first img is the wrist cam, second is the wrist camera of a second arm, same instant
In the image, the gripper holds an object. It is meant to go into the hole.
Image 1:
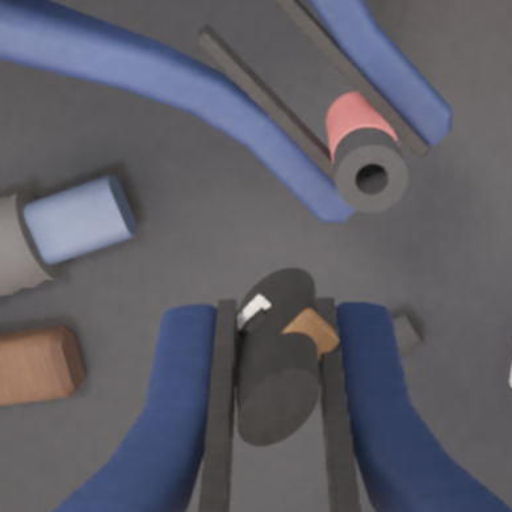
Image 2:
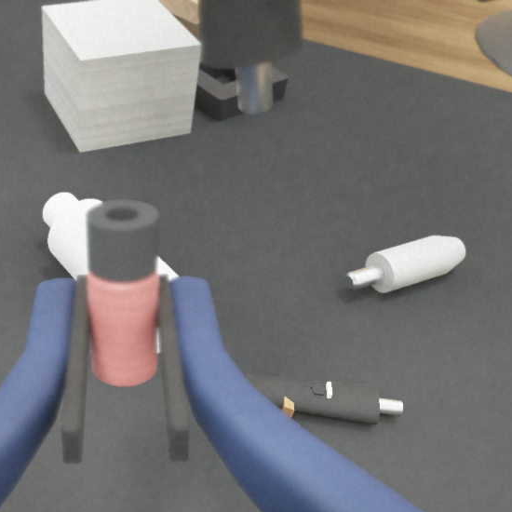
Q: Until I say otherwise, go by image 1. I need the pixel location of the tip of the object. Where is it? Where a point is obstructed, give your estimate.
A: (274, 293)

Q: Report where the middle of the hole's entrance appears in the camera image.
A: (371, 179)

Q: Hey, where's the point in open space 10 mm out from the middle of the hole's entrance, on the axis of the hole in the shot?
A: (379, 210)

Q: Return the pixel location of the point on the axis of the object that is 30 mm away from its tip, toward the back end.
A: (277, 373)

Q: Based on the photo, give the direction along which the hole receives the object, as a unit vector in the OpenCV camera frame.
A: [-0.01, -0.46, 0.89]

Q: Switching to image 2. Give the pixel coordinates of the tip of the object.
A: (255, 105)

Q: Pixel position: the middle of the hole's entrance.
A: (121, 214)

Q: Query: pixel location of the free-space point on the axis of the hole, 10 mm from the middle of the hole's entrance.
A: (120, 136)

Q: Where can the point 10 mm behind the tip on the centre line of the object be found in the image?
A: (249, 18)

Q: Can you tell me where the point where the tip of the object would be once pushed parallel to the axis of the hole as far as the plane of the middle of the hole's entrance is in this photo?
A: (246, 218)

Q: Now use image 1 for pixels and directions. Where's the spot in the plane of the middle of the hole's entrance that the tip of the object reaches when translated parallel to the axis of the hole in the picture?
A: (274, 244)

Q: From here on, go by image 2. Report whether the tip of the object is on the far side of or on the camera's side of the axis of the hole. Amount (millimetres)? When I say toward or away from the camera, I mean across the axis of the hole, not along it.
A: camera's side, 0.4 mm

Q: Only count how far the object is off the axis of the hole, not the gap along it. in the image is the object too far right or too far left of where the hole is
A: too far right

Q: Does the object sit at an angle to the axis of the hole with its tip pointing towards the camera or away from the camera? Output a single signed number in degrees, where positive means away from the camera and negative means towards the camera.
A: 11

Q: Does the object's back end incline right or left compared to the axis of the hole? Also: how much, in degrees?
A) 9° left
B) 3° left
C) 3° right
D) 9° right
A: A

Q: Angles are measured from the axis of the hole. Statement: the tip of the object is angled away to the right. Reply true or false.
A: true

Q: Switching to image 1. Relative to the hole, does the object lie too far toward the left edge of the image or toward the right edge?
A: It lies too far toward the left edge.

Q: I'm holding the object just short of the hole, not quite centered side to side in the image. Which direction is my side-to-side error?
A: Leftward.
